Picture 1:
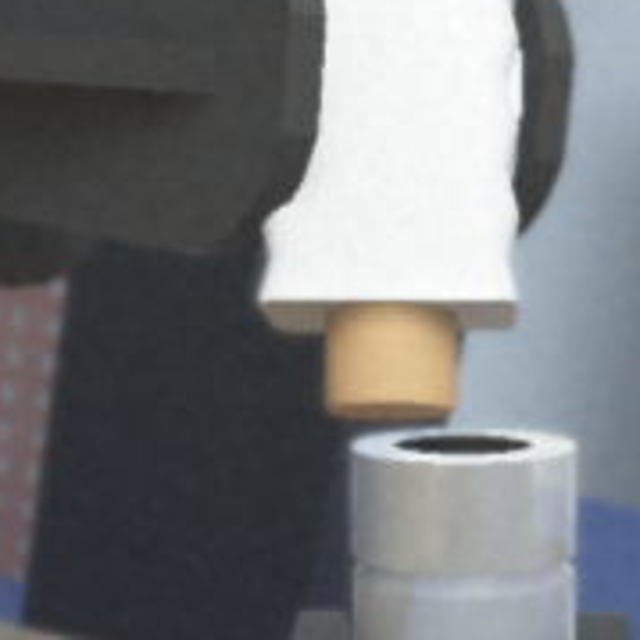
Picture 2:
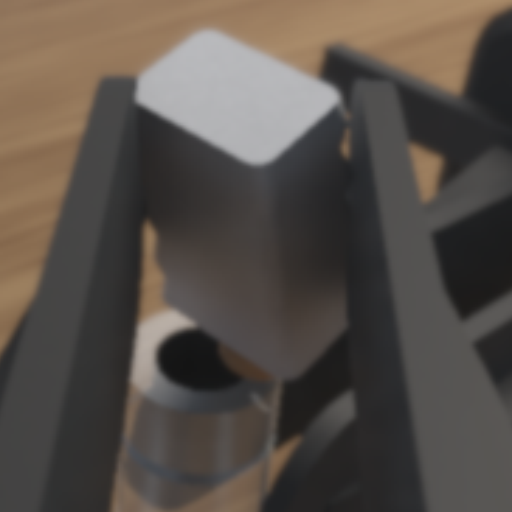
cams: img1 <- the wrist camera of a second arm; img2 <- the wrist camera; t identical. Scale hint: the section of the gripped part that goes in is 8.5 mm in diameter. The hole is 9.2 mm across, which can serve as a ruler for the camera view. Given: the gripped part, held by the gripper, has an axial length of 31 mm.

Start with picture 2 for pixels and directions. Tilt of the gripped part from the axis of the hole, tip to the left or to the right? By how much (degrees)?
Right, 9 deg
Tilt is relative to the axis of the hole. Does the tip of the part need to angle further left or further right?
Further left
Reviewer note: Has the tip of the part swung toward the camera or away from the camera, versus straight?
The tip has swung 12° away from the camera.
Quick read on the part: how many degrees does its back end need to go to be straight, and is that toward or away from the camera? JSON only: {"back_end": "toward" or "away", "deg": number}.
{"back_end": "away", "deg": 12}
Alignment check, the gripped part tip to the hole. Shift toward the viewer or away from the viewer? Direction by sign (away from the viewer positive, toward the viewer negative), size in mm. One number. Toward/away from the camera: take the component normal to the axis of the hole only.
0
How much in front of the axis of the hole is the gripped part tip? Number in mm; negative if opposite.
0
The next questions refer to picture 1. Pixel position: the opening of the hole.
(463, 444)
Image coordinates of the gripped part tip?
(391, 411)
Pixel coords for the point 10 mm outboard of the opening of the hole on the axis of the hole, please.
(463, 291)
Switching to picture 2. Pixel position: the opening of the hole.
(203, 357)
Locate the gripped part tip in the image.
(265, 343)
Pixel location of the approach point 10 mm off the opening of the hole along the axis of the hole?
(211, 271)
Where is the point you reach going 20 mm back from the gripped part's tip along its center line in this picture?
(244, 191)
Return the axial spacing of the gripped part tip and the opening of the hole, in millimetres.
3 mm
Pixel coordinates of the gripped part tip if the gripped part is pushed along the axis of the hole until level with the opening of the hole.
(262, 365)
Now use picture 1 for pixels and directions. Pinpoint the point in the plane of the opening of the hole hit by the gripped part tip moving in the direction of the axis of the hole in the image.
(391, 452)
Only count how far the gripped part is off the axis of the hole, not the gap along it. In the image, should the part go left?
No
